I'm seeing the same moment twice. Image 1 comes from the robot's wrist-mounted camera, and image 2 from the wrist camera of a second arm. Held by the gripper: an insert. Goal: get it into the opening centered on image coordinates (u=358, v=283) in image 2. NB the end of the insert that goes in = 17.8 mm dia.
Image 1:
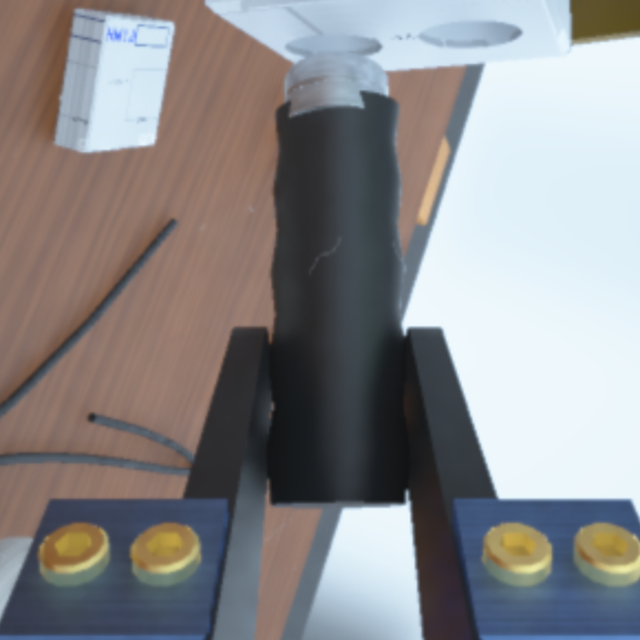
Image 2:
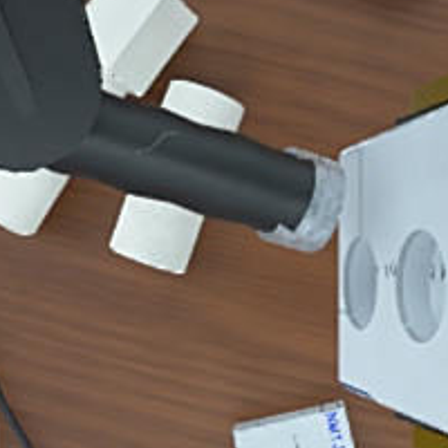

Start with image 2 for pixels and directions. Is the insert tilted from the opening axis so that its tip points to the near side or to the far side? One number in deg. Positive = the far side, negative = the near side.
4
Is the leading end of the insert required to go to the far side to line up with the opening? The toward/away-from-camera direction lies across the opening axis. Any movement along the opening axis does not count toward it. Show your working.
Image 2: tip at (324, 208), opening at (358, 283)
Image 1: tip at (336, 76), opening at (333, 47)
Let g be the gap along the axis, d the offset away from image 2's camera, and s the offset downward in image 2
s ≈ -14.4 mm
In image 2 it looks 6.4 mm out along the axis: 0.93 g + 0.37 d + 0.02 s = 6.4
In image 1 it looks 0.5 mm across the axis (right is positive): -0.96 d + 0.29 s = 0.5
Solving: g = 9.1 mm, d = -4.9 mm
So: Yes
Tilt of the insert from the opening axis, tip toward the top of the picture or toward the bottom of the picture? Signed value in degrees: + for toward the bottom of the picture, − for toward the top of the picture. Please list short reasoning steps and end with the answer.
Tip at (324, 208)
30 mm back along its center line: (172, 159)
If it were straight, that would be at (164, 203)
The difference has a component of 43.0 px toward the top of the picture
At about 5.71 px/mm, that's 43.0 / 5.71 = 7.5 mm
Its tail end leans asin(7.5 / 30) = 14° that way, so its tip points toward the bottom of the picture
So: 14
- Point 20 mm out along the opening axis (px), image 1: (333, 150)
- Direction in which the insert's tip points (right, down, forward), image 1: [0.00, -0.92, 0.40]
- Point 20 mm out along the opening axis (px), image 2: (261, 283)
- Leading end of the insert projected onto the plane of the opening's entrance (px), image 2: (369, 209)
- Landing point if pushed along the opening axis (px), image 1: (336, 25)
